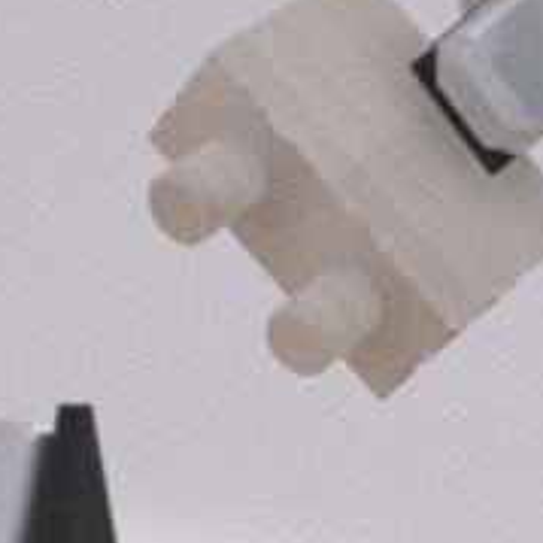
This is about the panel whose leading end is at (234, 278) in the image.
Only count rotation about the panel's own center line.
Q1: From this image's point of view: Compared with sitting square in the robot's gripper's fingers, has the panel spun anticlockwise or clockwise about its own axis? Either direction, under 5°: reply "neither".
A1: anticlockwise
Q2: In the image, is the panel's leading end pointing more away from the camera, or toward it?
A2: toward
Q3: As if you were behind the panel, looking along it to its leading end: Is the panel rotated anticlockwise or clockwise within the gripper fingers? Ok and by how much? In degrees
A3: 7° clockwise
